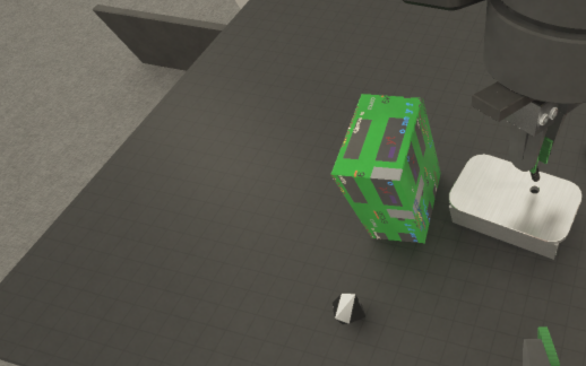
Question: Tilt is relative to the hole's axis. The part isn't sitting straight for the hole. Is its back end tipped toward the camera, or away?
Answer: Toward

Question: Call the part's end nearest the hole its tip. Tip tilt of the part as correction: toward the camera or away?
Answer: As correction, the tip should be tilted 16.6° toward the camera.

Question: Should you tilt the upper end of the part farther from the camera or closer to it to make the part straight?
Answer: farther

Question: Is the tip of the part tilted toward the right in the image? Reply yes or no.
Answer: yes

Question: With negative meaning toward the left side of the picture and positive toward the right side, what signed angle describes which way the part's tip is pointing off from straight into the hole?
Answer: +8.1°

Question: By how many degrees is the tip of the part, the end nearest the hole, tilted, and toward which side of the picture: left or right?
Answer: 8.1° to the right
